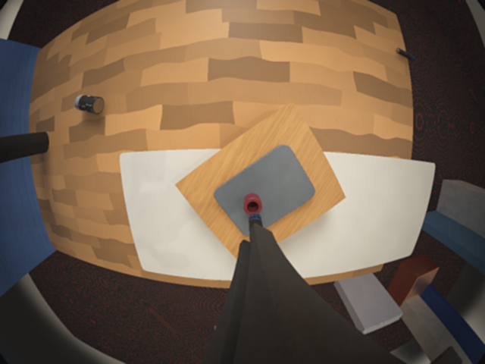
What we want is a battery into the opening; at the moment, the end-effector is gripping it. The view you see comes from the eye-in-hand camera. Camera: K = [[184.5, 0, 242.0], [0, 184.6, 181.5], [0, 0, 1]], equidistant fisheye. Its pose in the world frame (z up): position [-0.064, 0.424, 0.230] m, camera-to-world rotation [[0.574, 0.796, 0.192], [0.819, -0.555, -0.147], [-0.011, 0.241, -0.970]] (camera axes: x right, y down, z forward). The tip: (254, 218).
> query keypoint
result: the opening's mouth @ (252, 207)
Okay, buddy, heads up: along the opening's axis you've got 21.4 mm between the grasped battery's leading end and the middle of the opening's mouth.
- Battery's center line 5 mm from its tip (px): (255, 221)
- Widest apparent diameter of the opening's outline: 12 px
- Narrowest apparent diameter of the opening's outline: 11 px
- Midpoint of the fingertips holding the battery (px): (255, 237)
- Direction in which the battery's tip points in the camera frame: [0.01, -0.24, 0.97]
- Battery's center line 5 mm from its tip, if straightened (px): (255, 221)
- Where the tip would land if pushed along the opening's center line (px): (253, 208)
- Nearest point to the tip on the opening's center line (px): (253, 216)

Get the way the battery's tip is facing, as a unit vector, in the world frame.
[0.00, 0.00, -1.00]

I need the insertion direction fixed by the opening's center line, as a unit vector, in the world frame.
[0.00, 0.00, -1.00]

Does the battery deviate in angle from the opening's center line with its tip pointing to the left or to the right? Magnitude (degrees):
Hard to tell from this view: somewhere between 12° left and 17° right. A closer look or another angle would help.

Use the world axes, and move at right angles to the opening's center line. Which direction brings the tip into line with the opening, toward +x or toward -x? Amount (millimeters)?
2 mm -x

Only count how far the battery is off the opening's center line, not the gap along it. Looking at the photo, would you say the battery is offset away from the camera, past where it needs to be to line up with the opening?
Yes

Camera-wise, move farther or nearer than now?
Nearer

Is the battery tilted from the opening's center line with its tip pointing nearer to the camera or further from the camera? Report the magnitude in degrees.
Hard to tell from this view: probably between 9° nearer and 22° further. A closer look or another angle would help.

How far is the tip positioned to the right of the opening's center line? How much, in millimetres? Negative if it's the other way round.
+1
